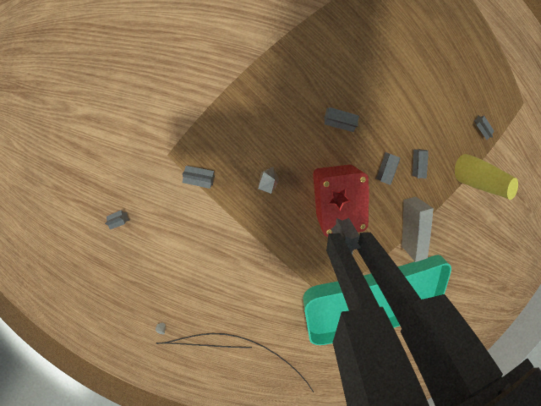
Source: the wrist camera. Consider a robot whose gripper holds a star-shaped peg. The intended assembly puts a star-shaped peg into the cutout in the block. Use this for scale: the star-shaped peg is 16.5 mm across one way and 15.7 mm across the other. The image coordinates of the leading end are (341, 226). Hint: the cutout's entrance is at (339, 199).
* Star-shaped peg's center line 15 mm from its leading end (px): (346, 235)
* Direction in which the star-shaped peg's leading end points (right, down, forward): [0.04, -0.37, 0.93]
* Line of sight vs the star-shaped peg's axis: 31°
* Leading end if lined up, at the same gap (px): (346, 208)
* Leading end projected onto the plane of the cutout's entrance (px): (335, 215)

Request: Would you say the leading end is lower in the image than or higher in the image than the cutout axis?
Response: Lower

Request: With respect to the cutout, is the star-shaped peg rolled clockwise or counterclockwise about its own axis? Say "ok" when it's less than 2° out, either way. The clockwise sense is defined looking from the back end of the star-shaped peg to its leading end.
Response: Clockwise

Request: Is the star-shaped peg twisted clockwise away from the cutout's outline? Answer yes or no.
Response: Yes
